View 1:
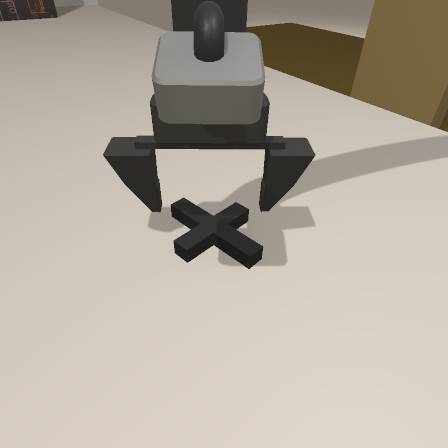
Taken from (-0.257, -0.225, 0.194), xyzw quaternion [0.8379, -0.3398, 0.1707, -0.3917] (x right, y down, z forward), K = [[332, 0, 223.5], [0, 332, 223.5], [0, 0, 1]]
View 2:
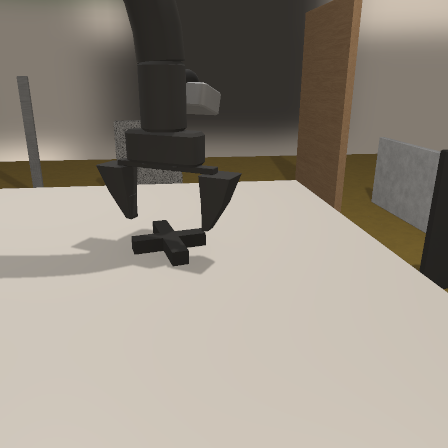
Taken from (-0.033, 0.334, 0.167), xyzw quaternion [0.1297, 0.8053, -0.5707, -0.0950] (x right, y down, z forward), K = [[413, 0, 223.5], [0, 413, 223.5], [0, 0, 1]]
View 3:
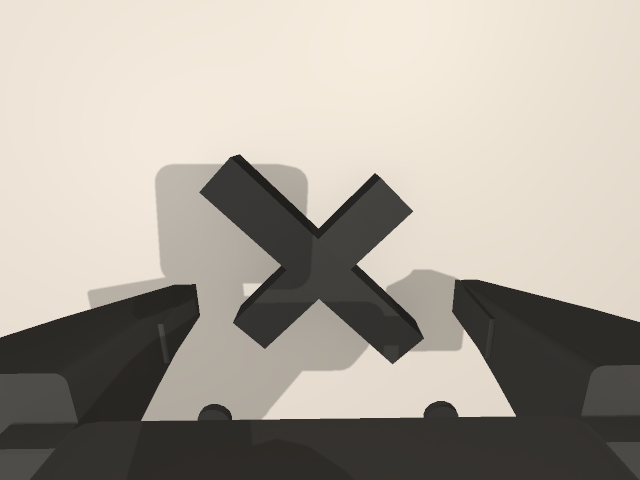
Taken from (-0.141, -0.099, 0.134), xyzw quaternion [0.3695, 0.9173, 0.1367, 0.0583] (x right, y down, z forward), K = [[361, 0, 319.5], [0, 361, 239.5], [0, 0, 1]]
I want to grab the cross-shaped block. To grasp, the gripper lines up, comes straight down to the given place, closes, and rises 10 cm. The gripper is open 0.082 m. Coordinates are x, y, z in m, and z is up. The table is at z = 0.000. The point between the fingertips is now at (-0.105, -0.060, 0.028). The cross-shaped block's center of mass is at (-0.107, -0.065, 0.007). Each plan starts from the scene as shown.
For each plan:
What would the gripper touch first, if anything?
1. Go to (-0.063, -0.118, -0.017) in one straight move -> The cross-shaped block
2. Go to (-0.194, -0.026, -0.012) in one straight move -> The cross-shaped block
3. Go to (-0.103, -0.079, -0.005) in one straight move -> The table
